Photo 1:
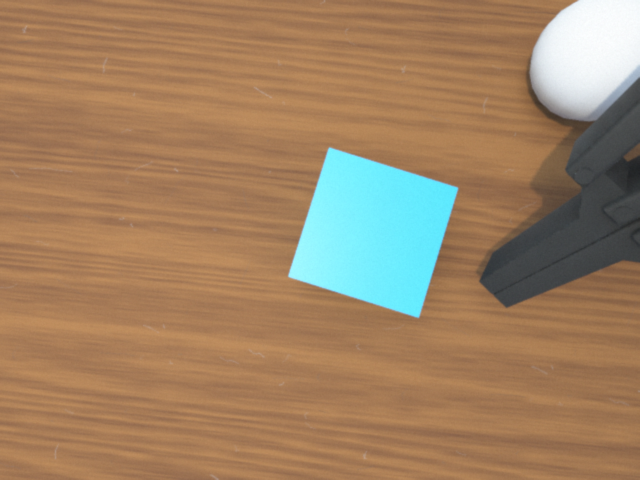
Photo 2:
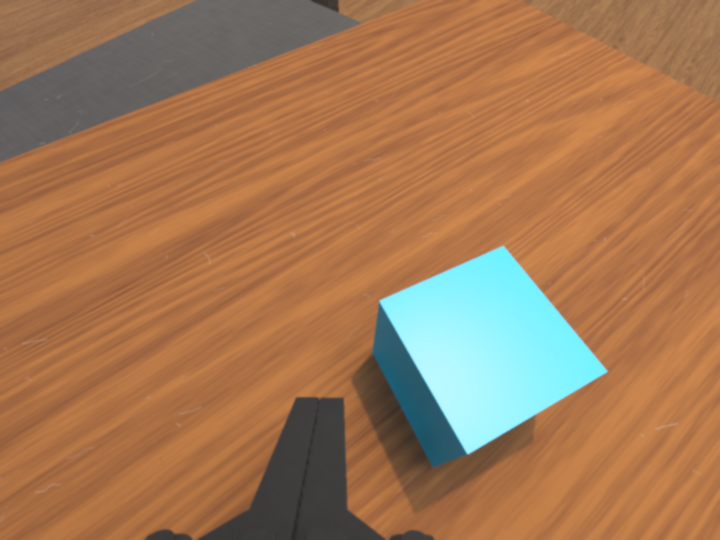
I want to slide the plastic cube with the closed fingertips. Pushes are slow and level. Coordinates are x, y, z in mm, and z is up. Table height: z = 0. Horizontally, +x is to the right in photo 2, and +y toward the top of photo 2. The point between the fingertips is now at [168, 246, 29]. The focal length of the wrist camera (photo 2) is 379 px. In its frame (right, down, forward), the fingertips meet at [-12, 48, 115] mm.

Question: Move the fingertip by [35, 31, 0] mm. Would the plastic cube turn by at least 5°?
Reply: Yes.
